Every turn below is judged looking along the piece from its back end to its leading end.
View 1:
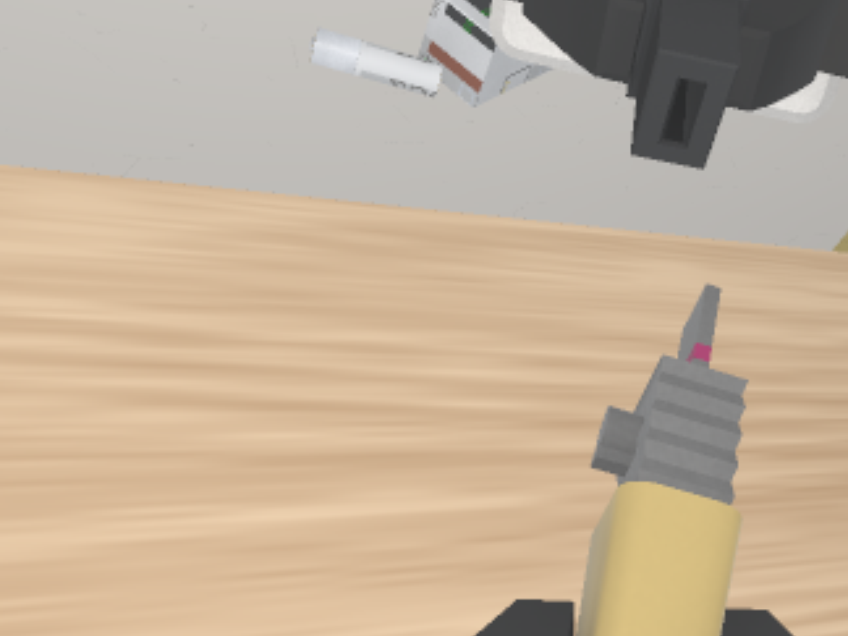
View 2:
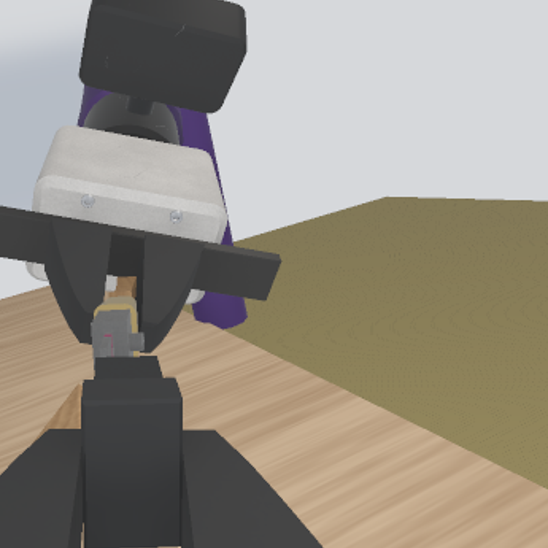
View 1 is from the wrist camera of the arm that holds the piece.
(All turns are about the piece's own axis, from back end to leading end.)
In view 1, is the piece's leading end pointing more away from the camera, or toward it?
Away

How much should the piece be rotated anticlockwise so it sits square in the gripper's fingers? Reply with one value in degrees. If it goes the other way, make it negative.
+14

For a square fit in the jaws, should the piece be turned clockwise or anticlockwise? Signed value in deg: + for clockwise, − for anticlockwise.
-14
